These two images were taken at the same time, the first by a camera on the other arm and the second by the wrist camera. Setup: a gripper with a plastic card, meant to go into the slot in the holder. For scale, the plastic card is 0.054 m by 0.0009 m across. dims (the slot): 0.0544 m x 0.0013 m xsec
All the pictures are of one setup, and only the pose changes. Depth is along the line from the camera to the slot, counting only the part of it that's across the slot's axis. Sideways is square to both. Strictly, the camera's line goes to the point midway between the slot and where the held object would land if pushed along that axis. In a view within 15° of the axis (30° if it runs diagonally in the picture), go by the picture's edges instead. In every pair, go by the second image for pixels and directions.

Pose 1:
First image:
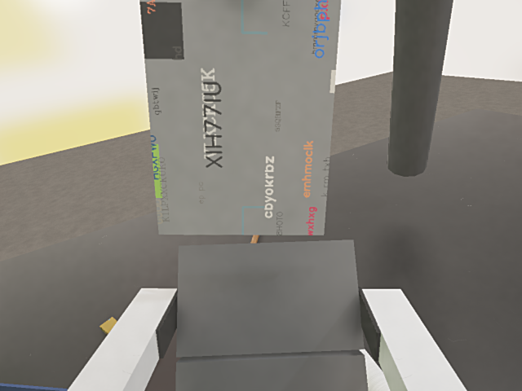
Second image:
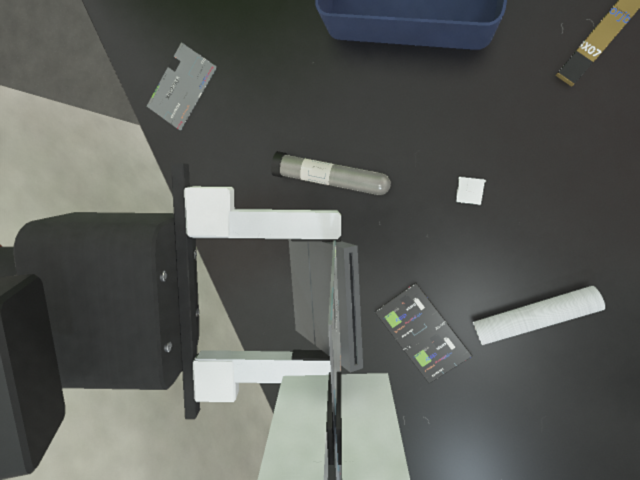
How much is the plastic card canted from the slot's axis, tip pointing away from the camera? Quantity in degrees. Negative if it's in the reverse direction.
25
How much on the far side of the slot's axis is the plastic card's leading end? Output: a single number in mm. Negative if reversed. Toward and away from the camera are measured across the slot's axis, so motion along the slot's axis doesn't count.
-13
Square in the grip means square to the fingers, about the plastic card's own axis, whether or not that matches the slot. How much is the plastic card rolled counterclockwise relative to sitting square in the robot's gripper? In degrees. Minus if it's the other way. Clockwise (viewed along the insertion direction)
0
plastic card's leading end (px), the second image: [337, 299]

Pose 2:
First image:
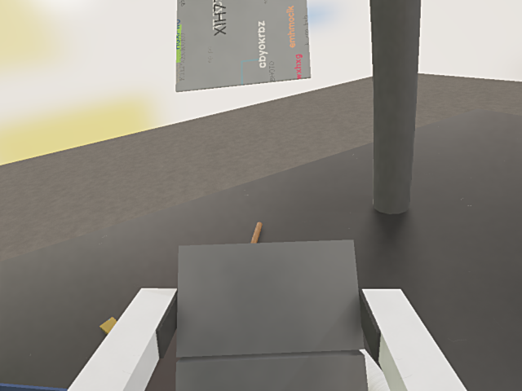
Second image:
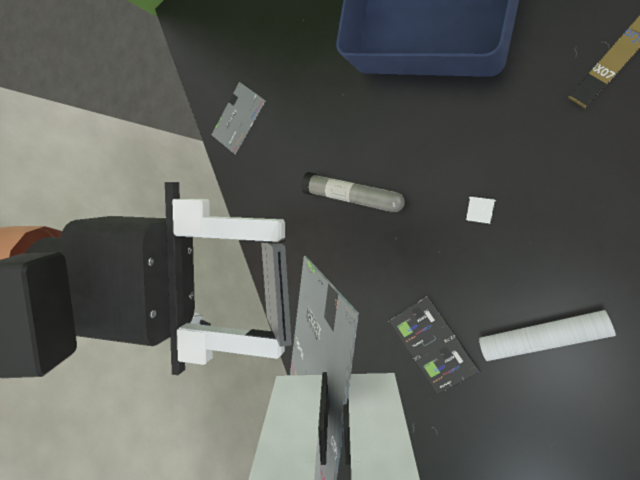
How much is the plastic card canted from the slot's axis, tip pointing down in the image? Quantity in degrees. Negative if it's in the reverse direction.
-1
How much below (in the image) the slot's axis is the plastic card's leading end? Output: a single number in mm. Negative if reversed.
-7
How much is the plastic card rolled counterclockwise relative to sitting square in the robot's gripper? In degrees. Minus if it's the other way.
-10
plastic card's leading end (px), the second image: [297, 315]
